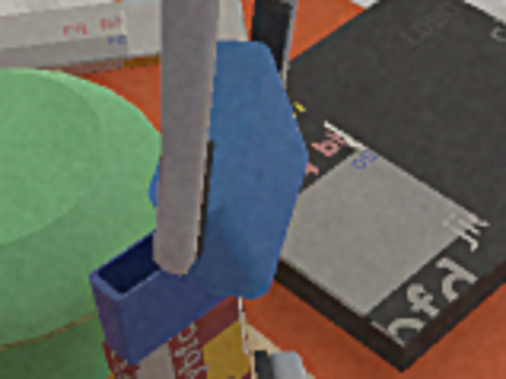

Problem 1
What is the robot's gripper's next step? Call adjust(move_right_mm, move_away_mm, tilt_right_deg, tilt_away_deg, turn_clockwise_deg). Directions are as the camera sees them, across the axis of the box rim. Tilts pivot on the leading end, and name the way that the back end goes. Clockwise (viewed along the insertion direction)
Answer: adjust(-13.3, 0.3, 12, 11, 29)
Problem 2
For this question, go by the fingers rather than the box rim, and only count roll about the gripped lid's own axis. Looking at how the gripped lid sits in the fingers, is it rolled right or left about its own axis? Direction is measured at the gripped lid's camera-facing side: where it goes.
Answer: left
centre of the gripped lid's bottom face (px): (256, 219)
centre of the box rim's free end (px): (160, 248)
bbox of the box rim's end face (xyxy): [85, 196, 233, 303]
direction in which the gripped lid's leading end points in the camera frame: [0.23, 0.38, 0.90]
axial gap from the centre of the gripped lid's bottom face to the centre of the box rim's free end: 3.5 mm
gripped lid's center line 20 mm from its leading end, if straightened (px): (246, 101)
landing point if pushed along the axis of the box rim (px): (258, 237)
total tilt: 17 degrees
